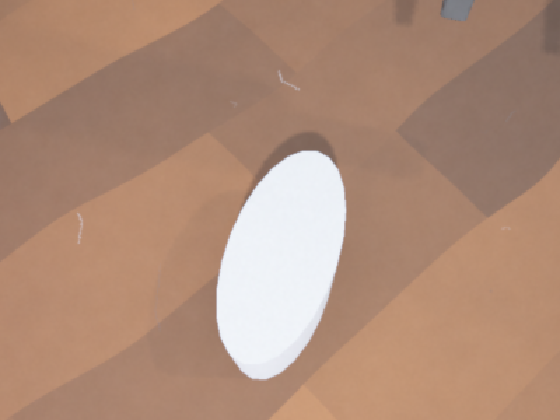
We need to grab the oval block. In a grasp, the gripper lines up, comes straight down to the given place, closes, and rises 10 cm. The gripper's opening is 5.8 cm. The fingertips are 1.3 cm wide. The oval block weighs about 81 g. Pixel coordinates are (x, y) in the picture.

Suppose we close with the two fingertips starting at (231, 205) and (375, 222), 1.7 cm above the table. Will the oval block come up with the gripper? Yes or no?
Yes
